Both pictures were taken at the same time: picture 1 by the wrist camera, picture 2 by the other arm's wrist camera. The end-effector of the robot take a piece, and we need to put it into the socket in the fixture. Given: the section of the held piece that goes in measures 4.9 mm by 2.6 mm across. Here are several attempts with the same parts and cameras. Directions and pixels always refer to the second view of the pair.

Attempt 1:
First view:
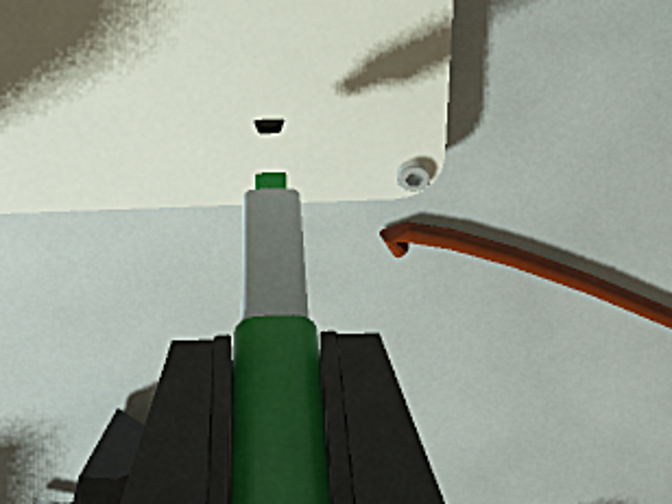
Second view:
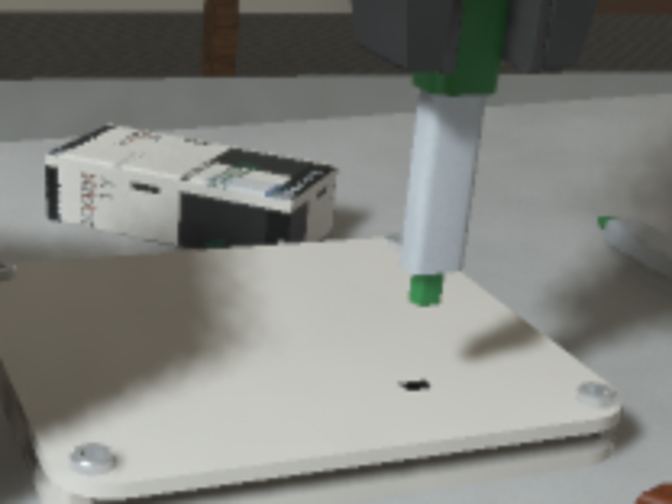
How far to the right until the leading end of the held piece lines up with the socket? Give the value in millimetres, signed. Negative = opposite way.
0

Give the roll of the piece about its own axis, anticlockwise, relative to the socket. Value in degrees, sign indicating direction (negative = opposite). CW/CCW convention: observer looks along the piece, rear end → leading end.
0

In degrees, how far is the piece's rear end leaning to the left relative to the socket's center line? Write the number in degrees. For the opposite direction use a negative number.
0

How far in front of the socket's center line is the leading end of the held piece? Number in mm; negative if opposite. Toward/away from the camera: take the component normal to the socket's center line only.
0

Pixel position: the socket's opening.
(415, 385)

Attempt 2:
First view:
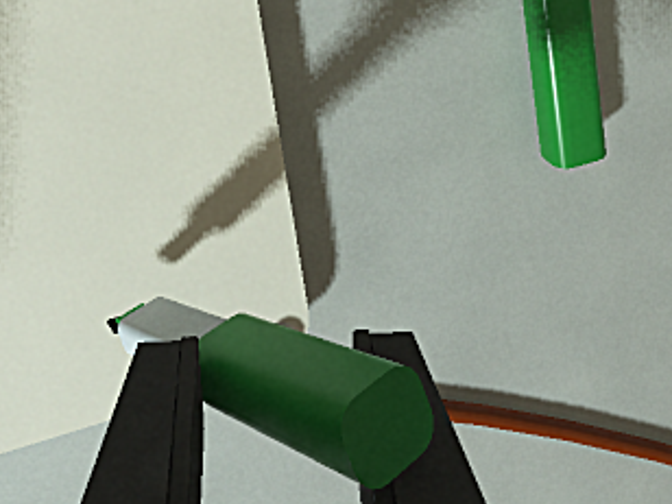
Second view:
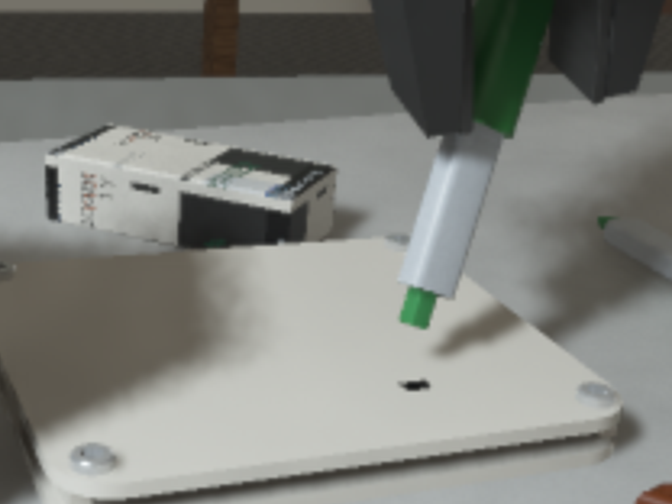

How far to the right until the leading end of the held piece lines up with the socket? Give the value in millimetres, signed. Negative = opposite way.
1

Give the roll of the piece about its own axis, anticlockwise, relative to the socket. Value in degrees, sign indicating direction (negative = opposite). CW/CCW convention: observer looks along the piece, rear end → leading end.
6

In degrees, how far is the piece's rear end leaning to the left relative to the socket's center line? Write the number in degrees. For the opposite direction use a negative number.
-10

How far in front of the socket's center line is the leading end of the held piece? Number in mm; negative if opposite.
-5

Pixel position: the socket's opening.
(415, 385)

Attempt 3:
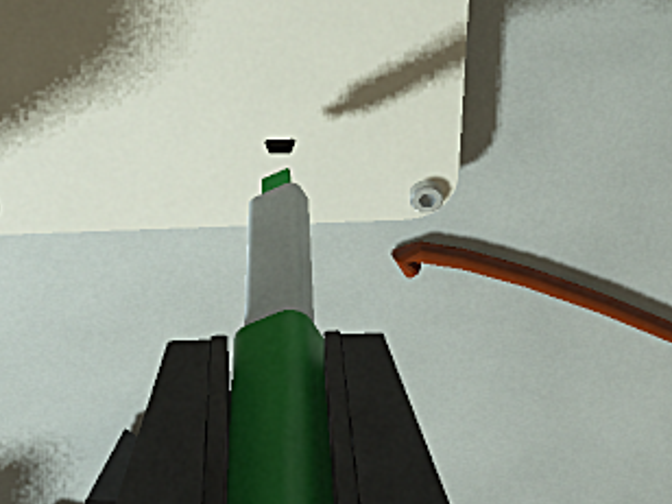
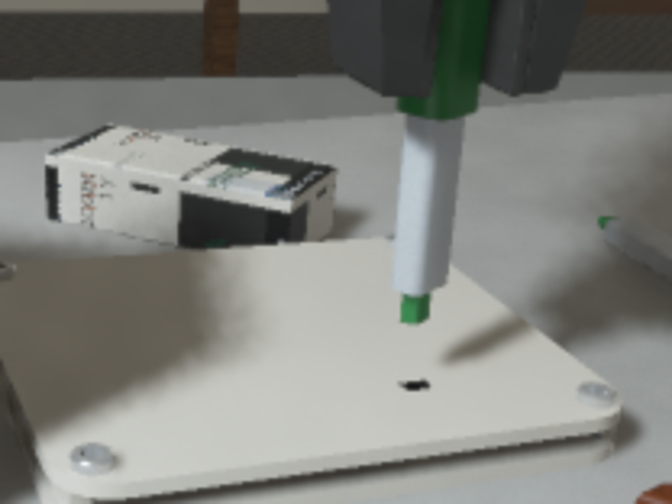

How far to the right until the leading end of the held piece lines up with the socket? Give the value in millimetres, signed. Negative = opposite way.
1

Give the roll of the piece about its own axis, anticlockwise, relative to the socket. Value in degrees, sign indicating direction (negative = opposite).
27

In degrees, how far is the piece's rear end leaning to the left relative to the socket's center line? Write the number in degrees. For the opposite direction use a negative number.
1

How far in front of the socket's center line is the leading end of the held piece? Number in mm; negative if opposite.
-1

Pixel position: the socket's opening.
(415, 385)

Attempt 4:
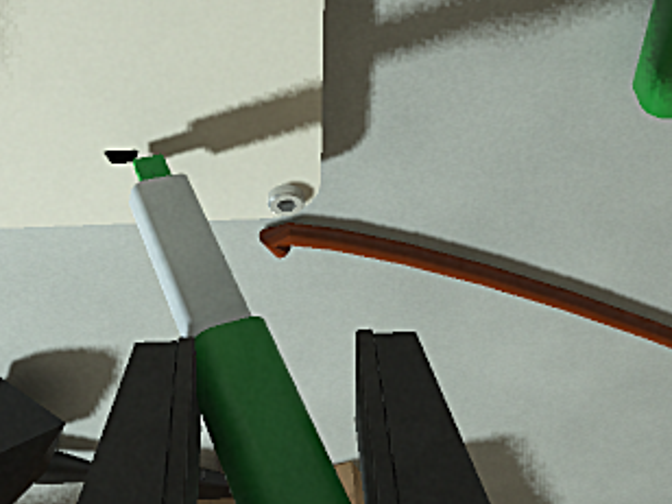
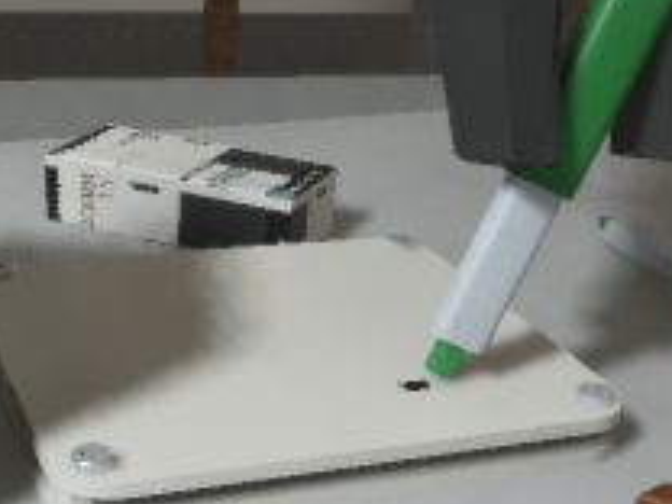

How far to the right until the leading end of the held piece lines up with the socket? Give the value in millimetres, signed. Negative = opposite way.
-3

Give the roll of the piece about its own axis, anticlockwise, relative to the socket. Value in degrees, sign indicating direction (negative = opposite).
-14

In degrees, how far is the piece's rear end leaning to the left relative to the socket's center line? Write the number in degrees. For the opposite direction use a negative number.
-19

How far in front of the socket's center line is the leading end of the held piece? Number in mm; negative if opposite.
-2

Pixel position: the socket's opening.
(415, 385)

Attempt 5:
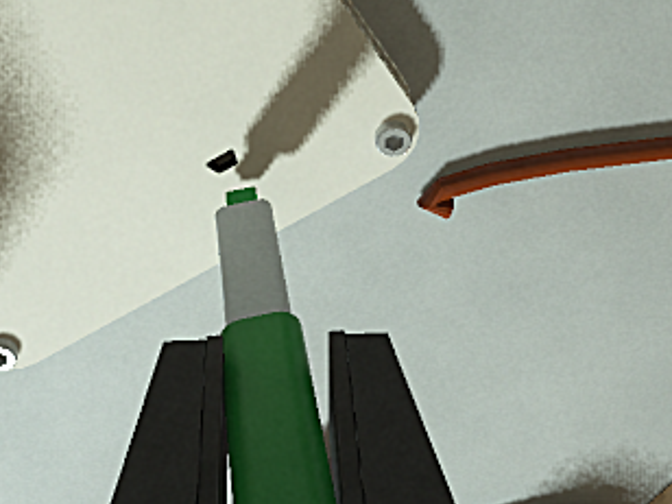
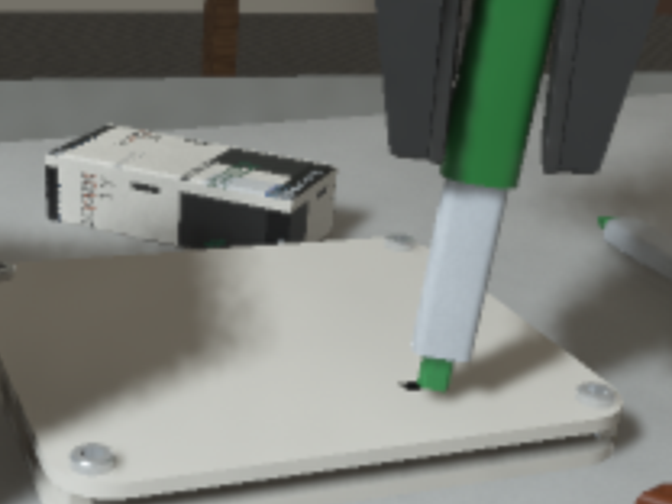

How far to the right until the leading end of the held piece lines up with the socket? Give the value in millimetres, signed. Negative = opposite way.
-3

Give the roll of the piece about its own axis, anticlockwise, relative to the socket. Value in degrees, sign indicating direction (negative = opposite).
-24

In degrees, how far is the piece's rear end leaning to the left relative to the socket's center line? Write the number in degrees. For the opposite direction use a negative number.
-4

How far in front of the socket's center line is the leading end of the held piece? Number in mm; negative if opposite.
5

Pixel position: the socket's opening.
(415, 385)

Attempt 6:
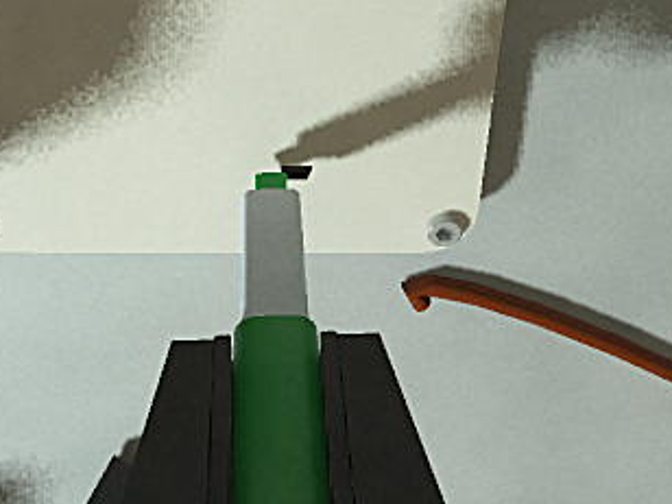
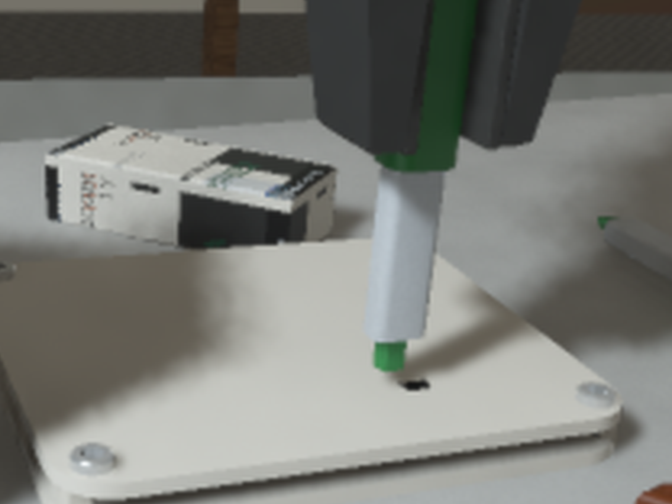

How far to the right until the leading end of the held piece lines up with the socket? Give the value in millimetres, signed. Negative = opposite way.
4

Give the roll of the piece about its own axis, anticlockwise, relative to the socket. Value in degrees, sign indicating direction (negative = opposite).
3

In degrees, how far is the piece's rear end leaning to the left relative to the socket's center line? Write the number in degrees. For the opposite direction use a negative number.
0

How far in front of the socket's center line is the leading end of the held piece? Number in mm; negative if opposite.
1

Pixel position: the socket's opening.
(415, 385)
